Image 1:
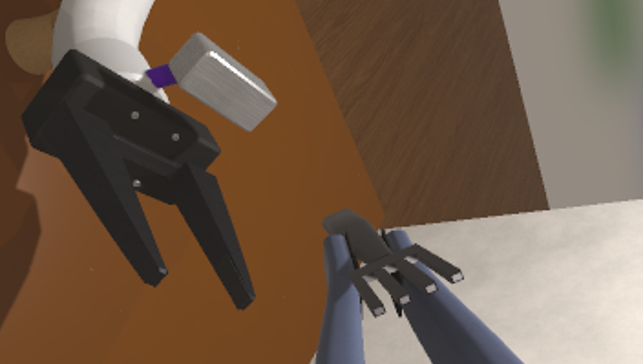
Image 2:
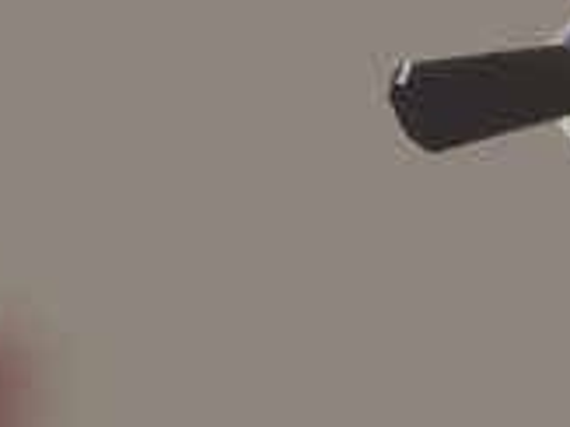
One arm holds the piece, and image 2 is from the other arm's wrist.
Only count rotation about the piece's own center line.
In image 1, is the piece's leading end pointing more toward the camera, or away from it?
away
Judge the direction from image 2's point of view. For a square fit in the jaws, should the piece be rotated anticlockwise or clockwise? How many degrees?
anticlockwise, 19°
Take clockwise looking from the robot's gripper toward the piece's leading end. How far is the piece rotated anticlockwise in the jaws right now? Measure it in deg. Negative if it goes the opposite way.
19
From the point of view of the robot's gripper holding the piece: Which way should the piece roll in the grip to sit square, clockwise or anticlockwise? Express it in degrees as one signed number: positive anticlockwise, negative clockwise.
-19
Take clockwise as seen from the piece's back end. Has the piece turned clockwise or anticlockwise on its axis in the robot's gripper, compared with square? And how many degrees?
anticlockwise, 19°
